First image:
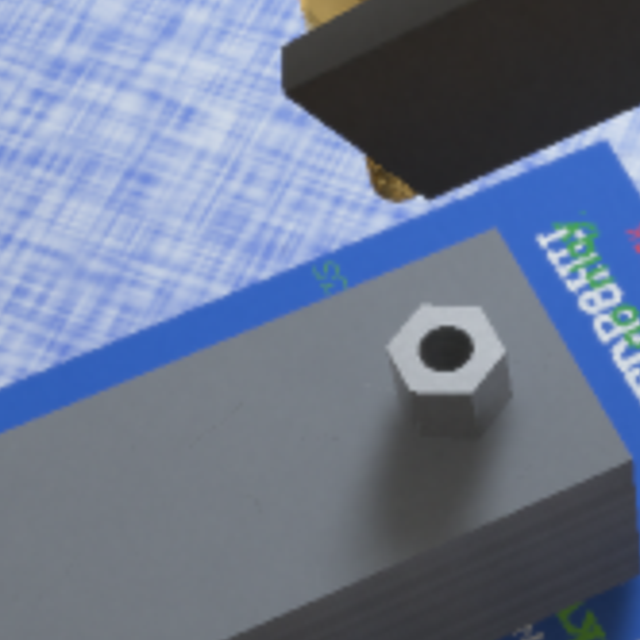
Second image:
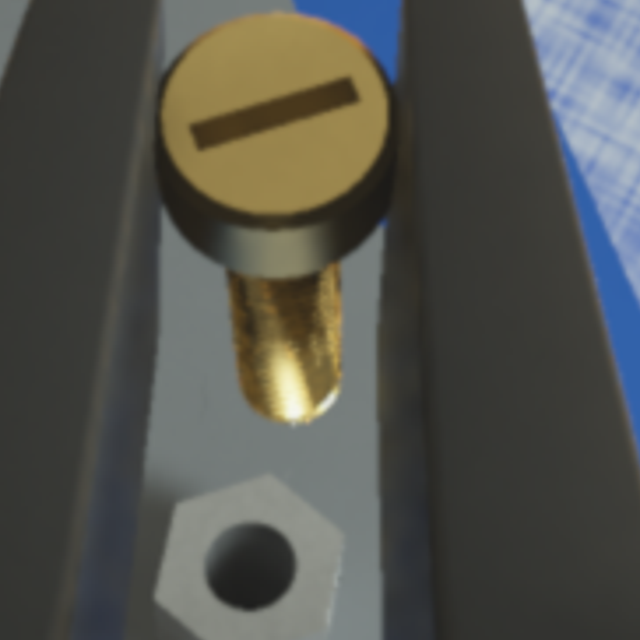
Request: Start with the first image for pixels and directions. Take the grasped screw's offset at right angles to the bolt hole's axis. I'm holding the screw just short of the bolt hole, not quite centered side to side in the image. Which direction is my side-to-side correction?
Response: Rightward.
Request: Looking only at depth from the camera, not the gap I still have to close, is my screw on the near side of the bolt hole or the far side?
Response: It's on the far side.
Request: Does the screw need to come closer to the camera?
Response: Yes.
